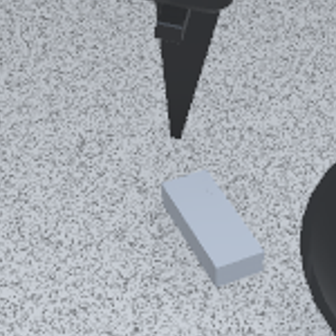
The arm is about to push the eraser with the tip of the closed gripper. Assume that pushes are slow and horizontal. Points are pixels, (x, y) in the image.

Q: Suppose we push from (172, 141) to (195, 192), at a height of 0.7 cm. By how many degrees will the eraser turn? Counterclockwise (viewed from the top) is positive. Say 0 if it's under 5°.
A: 0

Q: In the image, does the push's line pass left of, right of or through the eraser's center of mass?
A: Through it

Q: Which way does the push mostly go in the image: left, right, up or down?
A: down
